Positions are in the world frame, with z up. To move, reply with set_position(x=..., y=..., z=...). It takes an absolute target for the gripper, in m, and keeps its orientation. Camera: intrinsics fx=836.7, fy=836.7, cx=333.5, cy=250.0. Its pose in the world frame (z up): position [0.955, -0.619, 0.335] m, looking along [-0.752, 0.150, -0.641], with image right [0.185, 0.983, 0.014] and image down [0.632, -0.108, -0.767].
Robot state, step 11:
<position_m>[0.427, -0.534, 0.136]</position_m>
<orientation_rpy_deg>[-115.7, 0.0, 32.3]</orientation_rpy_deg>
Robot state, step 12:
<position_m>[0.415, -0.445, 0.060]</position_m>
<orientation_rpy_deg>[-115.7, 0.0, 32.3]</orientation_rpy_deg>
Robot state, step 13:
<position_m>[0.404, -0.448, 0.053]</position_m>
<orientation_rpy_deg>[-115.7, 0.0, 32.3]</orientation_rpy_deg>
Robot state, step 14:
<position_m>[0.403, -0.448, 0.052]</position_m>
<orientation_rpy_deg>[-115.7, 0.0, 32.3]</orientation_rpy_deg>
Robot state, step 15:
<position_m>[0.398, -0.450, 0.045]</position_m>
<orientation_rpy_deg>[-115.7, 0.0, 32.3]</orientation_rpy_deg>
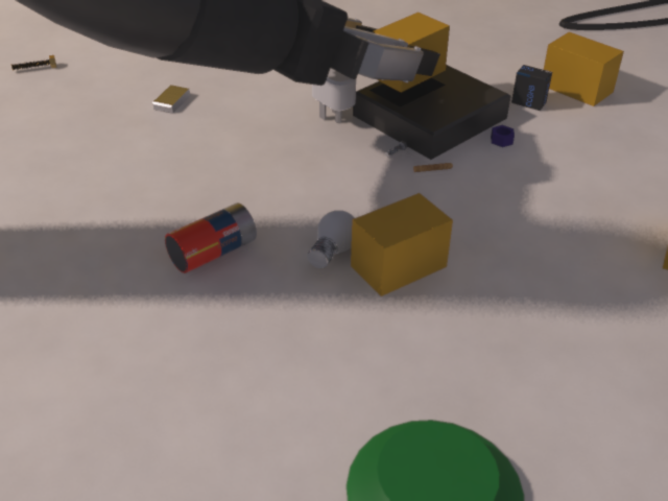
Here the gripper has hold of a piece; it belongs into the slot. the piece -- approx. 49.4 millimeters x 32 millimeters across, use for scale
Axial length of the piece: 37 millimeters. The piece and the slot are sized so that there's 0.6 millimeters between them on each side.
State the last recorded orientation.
[-115.7, 0.0, 32.3]
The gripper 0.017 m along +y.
set_position(x=0.398, y=-0.433, z=0.045)
